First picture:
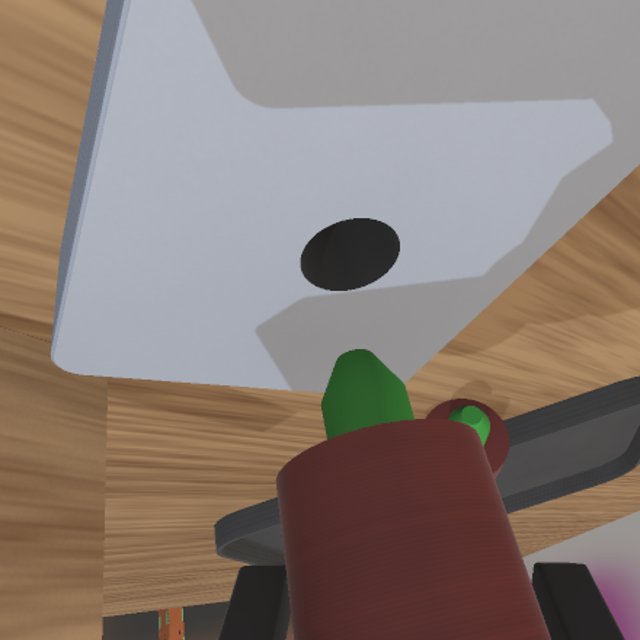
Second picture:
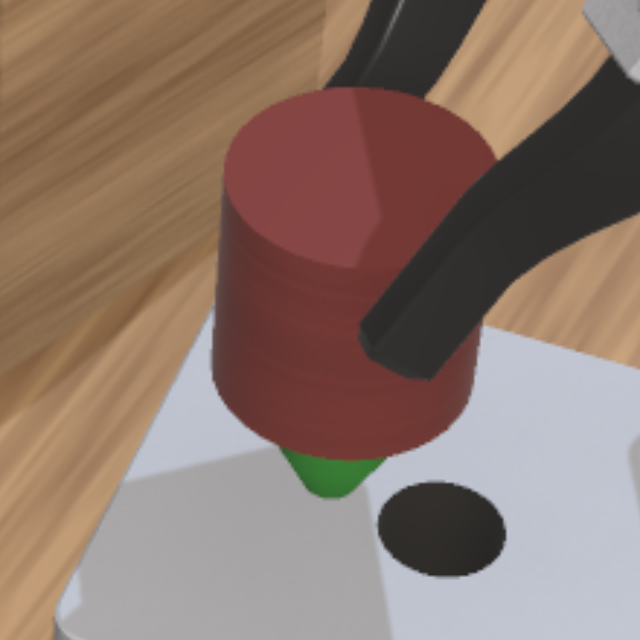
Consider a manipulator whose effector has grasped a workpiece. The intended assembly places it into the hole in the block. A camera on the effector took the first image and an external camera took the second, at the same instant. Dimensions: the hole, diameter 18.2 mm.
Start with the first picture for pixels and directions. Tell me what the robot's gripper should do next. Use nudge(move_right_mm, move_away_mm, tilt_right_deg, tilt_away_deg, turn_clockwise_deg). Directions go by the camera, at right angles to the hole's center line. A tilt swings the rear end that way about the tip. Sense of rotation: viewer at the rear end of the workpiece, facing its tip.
nudge(4.5, -16.2, 2, 0, 0)
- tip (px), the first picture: (354, 359)
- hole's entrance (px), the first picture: (350, 257)
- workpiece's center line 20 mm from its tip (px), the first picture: (377, 456)
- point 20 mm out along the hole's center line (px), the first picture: (379, 349)
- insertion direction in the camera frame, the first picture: [-0.24, -0.82, 0.52]
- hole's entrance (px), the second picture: (441, 529)
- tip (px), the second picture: (329, 479)
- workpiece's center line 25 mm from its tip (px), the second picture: (343, 349)
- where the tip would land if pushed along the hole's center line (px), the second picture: (323, 531)
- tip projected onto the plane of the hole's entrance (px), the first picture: (342, 315)
